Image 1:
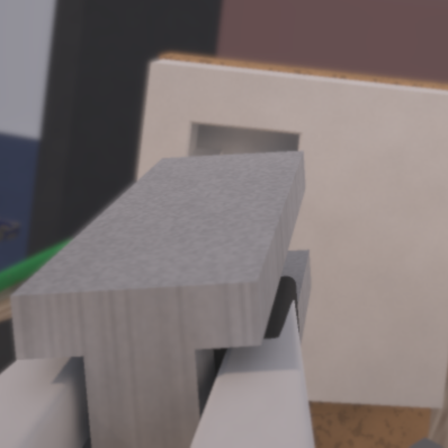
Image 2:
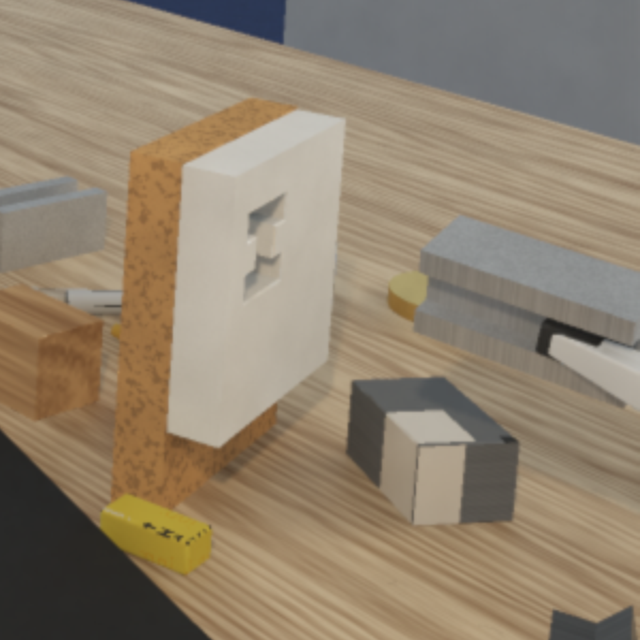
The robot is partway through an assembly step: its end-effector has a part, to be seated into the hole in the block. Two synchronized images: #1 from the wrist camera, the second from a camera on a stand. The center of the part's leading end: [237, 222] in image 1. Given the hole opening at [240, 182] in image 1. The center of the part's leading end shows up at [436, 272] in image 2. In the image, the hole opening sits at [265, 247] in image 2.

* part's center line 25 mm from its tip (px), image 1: [212, 270]
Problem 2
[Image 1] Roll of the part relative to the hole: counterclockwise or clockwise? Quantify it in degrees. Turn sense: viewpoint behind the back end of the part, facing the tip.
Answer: 10° counterclockwise
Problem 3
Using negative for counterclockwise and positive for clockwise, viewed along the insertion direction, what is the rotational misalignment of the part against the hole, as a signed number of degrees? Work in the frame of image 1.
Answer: -10°
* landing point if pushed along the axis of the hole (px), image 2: [271, 234]
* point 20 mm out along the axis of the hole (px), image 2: [322, 261]
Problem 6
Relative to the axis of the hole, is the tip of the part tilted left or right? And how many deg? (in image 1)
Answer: 5° right
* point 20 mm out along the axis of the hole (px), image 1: [233, 198]
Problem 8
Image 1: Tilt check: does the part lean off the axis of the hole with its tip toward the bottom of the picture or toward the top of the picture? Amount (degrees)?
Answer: 4° up
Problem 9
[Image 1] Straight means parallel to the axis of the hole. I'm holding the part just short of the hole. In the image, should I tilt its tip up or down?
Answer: Down
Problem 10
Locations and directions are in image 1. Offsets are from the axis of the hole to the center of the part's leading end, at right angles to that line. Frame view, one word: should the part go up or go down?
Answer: down
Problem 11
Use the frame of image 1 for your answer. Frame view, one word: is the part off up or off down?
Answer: up
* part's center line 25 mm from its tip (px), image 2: [513, 298]
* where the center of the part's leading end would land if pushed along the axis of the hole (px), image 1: [255, 170]
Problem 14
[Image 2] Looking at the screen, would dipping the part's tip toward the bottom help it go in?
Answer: Yes
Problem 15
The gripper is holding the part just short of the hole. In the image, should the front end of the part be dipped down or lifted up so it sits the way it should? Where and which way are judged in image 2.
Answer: down
